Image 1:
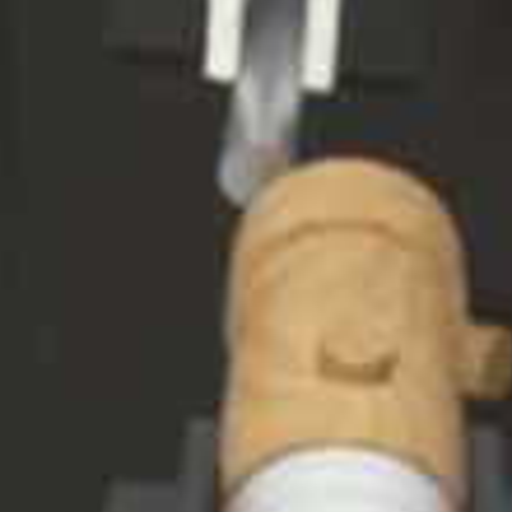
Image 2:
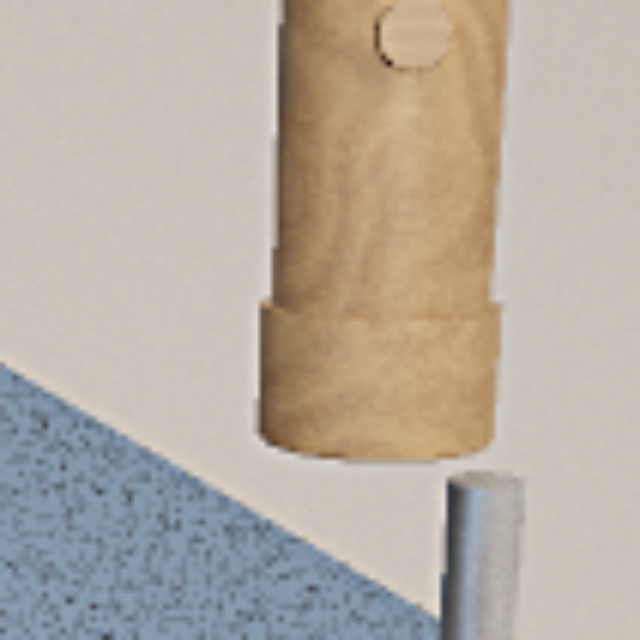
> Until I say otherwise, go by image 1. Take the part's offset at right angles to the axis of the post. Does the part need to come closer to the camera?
Yes.
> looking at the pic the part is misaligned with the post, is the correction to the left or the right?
to the left
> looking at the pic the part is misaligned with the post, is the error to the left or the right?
to the right
